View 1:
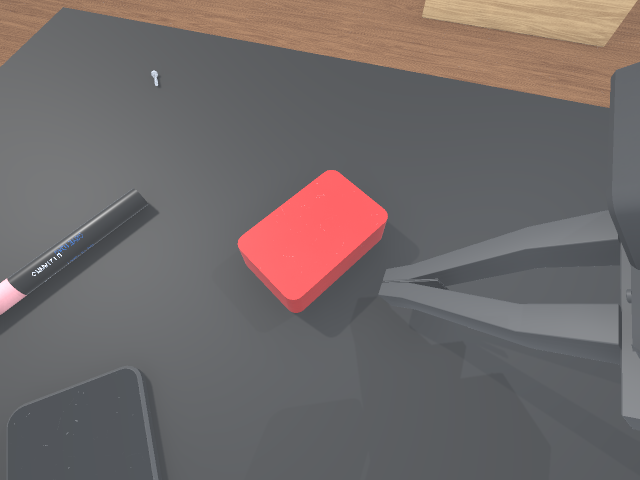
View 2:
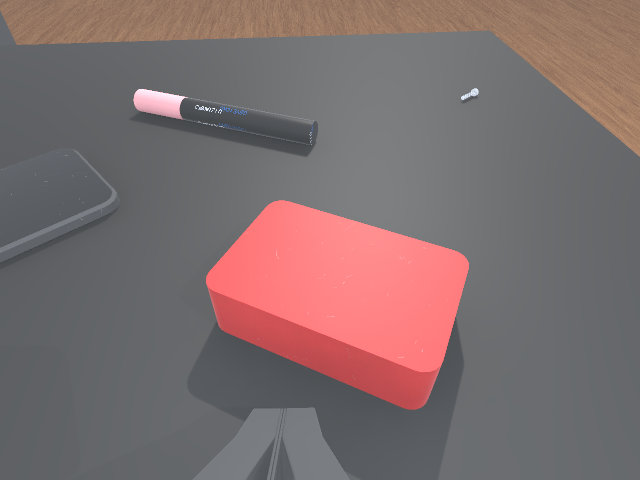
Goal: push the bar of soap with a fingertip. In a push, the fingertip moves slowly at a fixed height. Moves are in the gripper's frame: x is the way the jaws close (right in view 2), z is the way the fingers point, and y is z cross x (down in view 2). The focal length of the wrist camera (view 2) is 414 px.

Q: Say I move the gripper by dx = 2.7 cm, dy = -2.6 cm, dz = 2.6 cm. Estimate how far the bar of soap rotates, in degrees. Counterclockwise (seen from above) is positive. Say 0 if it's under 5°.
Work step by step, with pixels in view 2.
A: The push goes from (284, 433) to (362, 329).
In view 2, it goes mostly up.
The center of mass is at (338, 291). Projected to the push's height, it's at (339, 283).
The push's line passes right of the center of mass.
Pushing up, right of the center of mass, turns it counterclockwise.
Answer: 18

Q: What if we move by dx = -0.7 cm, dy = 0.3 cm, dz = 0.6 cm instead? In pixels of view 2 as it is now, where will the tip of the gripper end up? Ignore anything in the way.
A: (264, 433)

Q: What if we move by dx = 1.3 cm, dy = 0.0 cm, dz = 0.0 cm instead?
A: (327, 433)

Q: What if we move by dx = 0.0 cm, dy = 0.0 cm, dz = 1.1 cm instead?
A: (286, 418)

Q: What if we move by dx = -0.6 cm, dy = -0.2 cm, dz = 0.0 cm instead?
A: (262, 427)

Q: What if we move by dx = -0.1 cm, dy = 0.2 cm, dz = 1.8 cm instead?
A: (285, 415)
